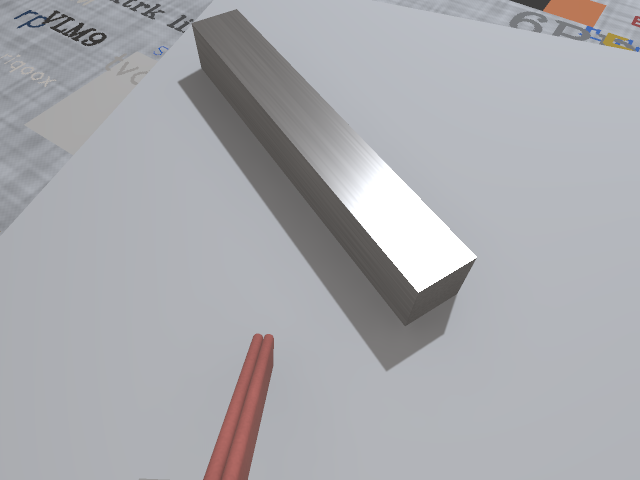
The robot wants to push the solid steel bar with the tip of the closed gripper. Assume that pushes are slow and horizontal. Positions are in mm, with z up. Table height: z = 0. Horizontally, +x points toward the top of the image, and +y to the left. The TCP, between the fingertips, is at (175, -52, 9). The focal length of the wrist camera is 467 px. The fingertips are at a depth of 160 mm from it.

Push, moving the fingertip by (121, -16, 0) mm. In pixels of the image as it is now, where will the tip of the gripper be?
(312, 114)

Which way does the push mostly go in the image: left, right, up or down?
up

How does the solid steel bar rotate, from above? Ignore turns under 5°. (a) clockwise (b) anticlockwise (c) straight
c
